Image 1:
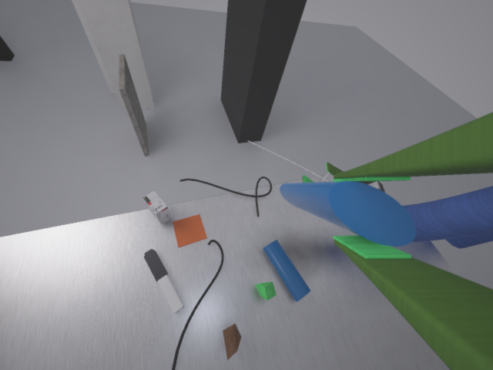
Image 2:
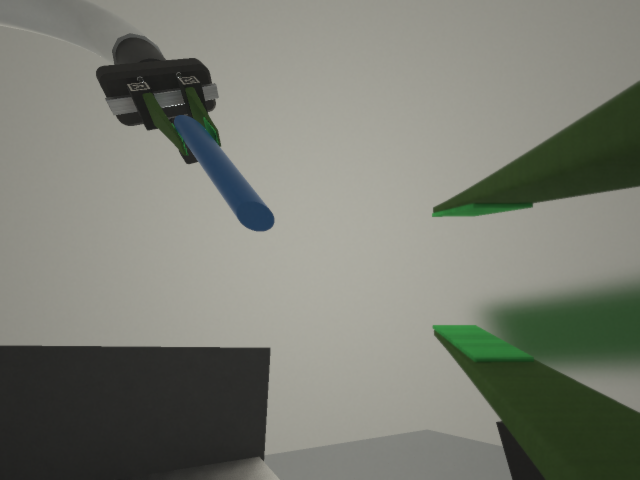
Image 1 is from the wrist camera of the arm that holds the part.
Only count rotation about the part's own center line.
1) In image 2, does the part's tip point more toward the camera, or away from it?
Toward
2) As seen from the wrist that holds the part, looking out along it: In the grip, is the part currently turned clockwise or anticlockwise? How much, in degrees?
31° clockwise
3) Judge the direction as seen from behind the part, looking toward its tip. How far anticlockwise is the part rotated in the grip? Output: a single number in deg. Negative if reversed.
-31
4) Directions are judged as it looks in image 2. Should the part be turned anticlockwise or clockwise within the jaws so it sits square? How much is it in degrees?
31° clockwise
